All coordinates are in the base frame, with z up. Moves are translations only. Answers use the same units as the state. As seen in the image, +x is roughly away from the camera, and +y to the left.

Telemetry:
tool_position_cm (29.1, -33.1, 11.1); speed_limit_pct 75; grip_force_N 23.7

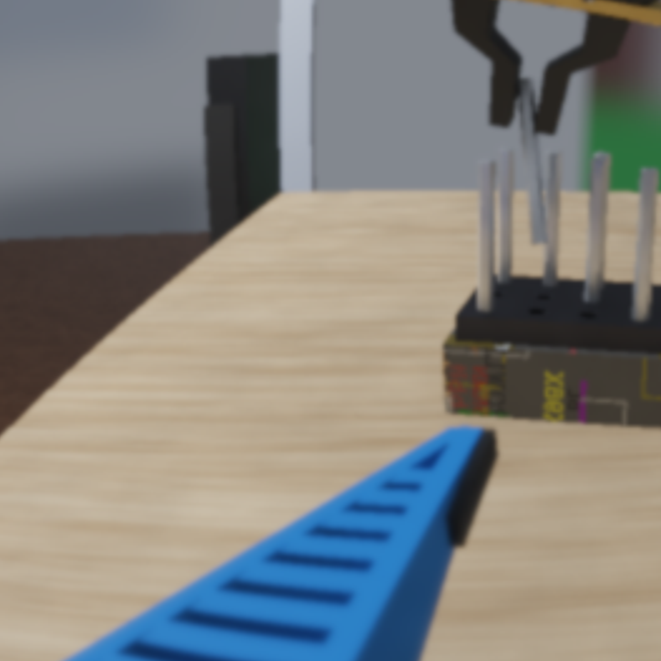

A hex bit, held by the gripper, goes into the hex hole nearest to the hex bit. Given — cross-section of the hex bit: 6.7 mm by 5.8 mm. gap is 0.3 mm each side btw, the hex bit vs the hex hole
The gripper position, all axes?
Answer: (29.1, -33.1, 11.1)
